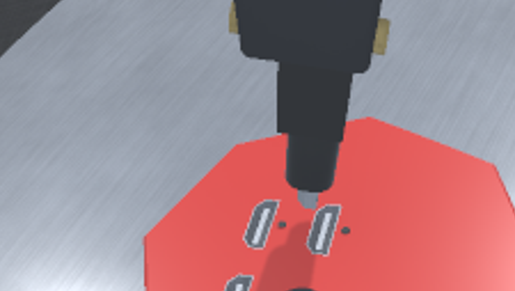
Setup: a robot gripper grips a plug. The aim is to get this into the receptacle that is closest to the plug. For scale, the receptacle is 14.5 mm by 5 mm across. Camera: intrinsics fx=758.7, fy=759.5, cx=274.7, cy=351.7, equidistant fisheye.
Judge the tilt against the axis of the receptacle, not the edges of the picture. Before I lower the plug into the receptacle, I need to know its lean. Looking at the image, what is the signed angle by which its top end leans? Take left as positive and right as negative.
-9°
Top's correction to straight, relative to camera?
12° away from the camera.
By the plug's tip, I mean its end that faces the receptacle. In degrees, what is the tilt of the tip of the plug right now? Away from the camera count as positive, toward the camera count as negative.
+12°
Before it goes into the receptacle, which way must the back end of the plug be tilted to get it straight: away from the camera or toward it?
The back end must be tilted 12° away from the camera.
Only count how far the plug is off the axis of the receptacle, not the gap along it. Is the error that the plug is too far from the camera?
Yes
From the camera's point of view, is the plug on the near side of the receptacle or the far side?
The far side.
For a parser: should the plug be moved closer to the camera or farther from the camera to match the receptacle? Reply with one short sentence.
It should be moved closer to the camera.
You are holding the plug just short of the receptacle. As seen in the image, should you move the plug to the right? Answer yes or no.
Yes
